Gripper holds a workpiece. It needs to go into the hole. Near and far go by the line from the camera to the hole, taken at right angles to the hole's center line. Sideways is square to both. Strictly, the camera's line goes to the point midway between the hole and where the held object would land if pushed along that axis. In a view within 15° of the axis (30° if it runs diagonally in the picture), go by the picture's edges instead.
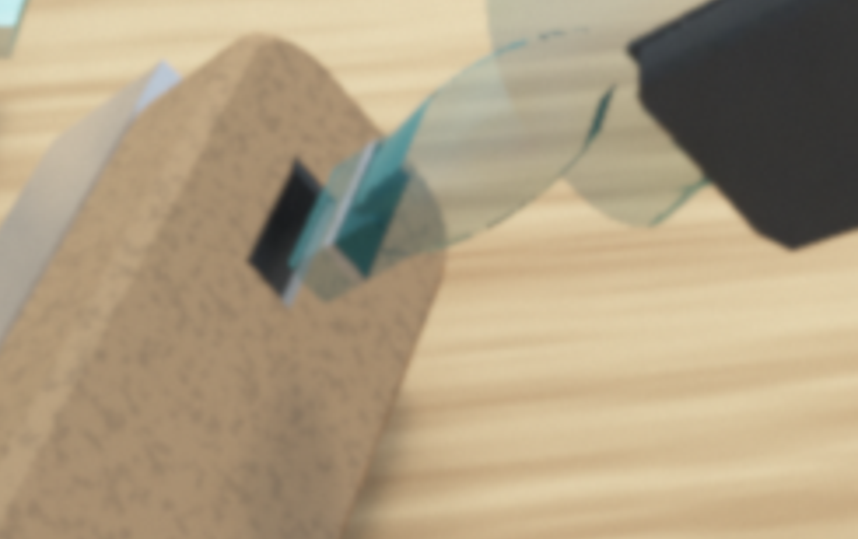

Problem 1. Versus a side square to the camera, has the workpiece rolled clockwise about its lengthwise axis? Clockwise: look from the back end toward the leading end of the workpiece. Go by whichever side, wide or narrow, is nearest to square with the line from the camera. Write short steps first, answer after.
Across its leading end, its midline runs from (311, 217) to (344, 252)
Square to the camera, that would run from (315, 212) to (340, 256)
So it's rolled about 22° counterclockwise
So: no

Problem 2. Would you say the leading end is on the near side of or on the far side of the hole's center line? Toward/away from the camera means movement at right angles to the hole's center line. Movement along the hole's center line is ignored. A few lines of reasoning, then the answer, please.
Leading end at (328, 234), hole at (293, 230)
Gap along the axis ≈ 8.4 mm
Pushed straight in, it lands at (254, 277)
Its miss has a component of 56.7 px to the near side
Scale that way ≈ 6.89 px/mm
Offset = 56.7 / 6.89 = 8.2 mm
So: near side
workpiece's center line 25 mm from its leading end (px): (583, 85)
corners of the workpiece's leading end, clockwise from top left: (333, 169), (365, 204), (322, 302), (288, 267)
